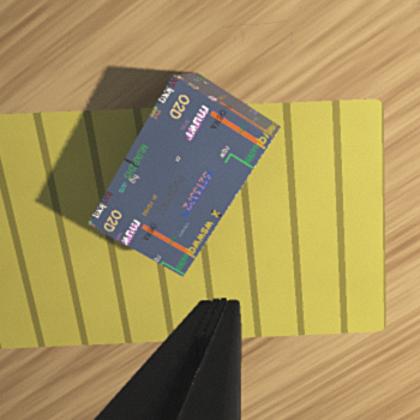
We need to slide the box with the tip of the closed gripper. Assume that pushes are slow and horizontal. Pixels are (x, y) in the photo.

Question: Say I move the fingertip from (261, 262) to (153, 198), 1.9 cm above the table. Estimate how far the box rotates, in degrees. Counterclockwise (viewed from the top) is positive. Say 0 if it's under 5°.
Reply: -39
